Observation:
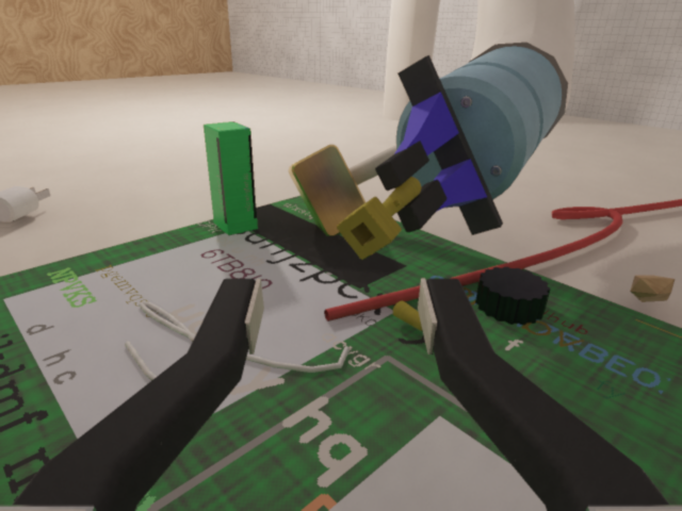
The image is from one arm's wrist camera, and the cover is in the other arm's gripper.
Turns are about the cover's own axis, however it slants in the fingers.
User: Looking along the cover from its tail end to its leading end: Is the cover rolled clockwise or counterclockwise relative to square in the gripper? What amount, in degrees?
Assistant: 12° clockwise
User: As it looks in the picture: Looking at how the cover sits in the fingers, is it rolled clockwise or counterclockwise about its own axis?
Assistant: Counterclockwise
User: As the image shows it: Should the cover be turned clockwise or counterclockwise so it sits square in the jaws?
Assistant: Clockwise
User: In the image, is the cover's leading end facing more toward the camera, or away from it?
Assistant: Toward
